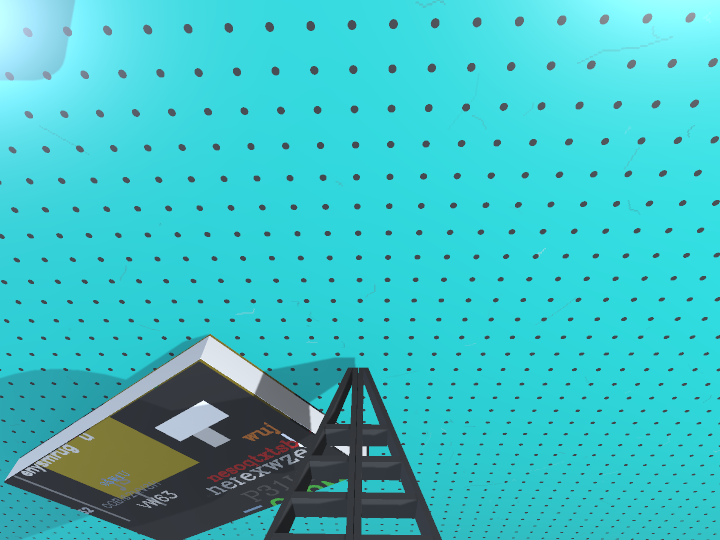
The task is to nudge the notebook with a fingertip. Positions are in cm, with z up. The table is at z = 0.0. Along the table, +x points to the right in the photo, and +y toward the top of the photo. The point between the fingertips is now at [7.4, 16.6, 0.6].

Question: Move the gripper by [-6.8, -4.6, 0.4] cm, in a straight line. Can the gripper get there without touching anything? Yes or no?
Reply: No

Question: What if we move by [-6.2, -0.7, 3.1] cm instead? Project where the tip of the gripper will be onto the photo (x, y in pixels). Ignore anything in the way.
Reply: [154, 469]

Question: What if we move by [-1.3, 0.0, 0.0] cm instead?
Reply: [321, 374]
